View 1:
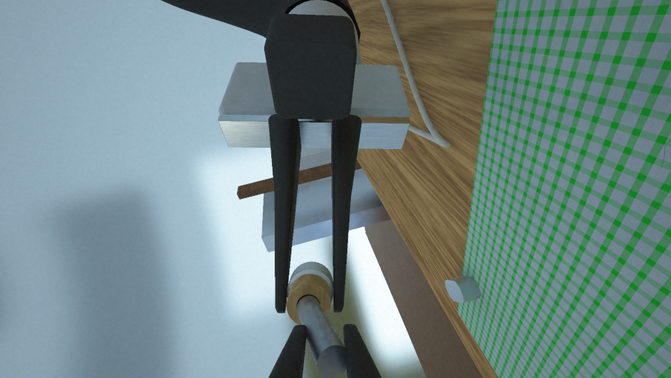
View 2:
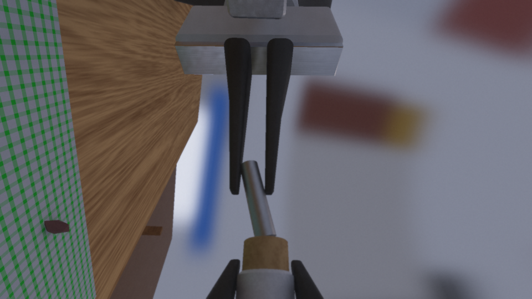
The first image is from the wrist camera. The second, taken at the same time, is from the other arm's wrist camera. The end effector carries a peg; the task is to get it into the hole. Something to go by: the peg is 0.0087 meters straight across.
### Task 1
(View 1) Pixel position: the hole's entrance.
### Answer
(308, 305)
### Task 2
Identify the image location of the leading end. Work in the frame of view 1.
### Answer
(308, 307)
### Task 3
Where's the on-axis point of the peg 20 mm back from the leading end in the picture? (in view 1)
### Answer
(320, 334)
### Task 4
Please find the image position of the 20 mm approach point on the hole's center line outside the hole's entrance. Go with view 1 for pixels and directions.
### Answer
(304, 336)
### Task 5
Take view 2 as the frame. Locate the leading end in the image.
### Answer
(265, 238)
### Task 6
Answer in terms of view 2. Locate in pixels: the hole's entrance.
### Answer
(265, 241)
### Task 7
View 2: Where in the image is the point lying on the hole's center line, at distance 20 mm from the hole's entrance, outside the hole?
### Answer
(266, 194)
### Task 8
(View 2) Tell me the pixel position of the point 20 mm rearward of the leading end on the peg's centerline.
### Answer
(255, 192)
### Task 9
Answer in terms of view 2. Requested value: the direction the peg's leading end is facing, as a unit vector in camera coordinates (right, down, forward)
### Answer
[0.24, 0.80, -0.54]
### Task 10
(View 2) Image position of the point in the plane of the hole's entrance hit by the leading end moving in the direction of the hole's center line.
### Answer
(265, 241)
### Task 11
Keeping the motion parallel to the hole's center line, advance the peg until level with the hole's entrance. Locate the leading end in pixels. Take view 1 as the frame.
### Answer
(308, 305)
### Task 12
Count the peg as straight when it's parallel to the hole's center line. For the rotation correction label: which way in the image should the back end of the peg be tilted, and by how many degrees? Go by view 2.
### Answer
Right, 14.7°
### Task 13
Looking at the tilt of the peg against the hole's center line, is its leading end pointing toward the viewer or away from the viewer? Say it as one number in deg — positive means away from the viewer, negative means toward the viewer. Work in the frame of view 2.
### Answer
+2.8
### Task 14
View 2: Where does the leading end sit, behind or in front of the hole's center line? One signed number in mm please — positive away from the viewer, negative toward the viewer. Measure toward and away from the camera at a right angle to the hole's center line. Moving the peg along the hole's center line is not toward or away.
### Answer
-0.1
